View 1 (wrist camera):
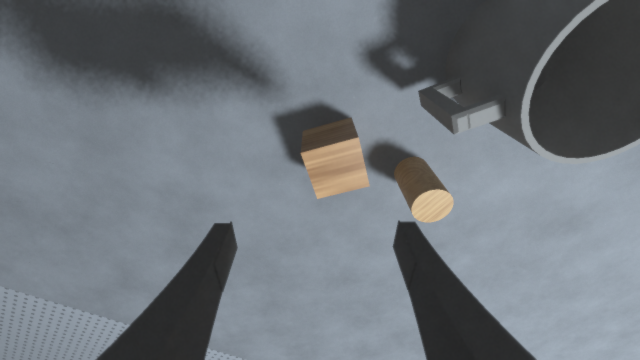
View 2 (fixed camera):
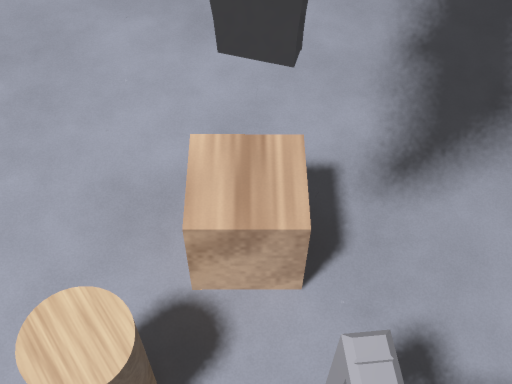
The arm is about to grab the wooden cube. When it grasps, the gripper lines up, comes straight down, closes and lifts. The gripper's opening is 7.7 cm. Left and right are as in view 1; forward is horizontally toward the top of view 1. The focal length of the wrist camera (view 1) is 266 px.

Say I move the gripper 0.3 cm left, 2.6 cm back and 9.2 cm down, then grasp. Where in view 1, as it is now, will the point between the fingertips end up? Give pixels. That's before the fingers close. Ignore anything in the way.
[311, 179]

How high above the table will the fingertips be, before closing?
3.2 cm

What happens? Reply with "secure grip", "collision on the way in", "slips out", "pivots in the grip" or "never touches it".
collision on the way in

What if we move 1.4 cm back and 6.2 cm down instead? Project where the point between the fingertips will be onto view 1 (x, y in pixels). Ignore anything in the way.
[315, 187]

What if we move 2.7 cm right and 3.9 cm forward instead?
[381, 162]
